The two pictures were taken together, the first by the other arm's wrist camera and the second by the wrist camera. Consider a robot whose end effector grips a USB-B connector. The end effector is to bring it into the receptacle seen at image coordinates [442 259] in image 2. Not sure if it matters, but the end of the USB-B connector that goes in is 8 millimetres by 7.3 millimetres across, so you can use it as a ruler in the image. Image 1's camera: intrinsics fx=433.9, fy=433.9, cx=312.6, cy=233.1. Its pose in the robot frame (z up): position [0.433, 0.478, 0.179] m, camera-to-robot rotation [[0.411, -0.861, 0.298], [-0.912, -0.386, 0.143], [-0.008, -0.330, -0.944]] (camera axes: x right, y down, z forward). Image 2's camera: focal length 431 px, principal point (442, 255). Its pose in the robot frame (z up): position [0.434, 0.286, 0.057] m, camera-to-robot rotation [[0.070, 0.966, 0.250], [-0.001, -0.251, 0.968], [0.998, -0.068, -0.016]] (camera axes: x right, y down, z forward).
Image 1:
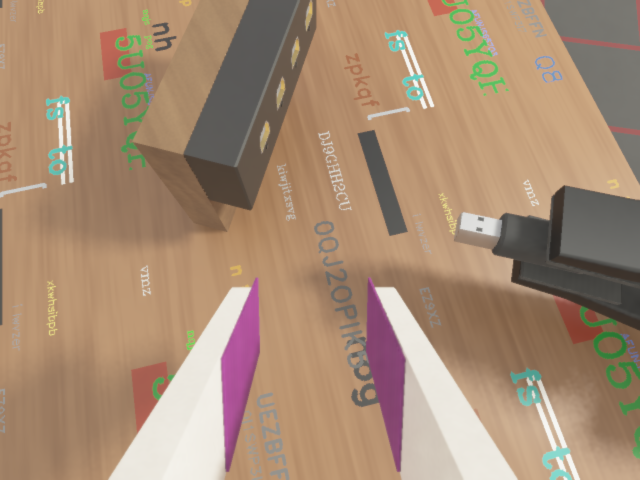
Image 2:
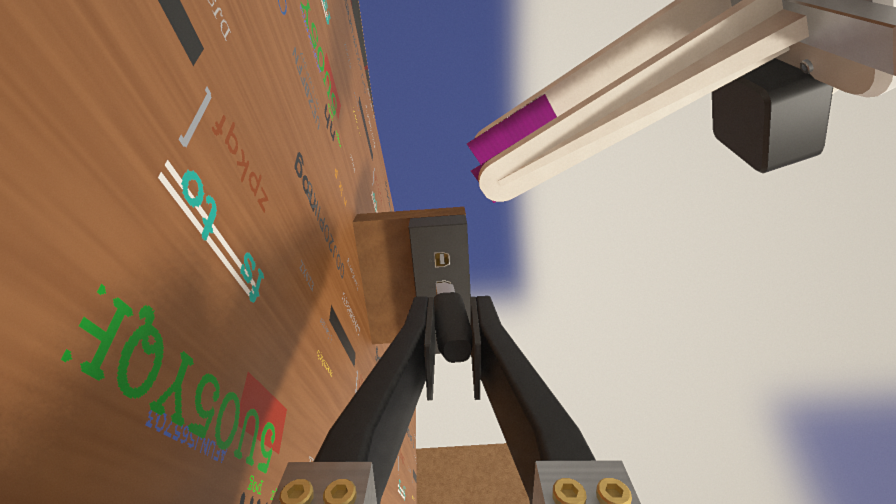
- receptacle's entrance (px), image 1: (264, 135)
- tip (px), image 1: (457, 225)
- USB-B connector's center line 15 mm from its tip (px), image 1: (508, 235)
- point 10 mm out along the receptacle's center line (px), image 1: (292, 142)
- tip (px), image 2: (444, 291)
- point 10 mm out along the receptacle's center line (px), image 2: (442, 266)
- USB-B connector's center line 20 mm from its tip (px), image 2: (449, 315)
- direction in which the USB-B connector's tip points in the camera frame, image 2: [-0.10, -0.39, 0.92]
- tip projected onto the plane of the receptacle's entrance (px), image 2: (442, 235)
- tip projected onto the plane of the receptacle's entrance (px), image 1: (249, 172)
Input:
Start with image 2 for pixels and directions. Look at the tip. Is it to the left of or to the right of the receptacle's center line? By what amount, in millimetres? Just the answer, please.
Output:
1 mm right
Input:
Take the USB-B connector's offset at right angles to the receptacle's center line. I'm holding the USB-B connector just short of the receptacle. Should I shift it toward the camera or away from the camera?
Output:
I should shift it away from the camera.
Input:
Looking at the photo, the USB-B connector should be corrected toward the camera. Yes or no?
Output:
No
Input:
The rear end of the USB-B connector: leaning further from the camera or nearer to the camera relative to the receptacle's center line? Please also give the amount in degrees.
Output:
0.2 degrees further
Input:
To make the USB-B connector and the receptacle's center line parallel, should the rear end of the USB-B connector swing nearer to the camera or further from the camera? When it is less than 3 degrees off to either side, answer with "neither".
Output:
neither
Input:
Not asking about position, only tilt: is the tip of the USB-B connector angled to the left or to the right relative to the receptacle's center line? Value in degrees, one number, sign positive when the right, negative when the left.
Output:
-4.9
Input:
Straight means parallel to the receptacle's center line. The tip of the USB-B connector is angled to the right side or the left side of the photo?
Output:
It is angled to the left side.
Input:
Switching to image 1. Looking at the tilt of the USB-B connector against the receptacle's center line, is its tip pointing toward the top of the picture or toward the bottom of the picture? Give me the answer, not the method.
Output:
down
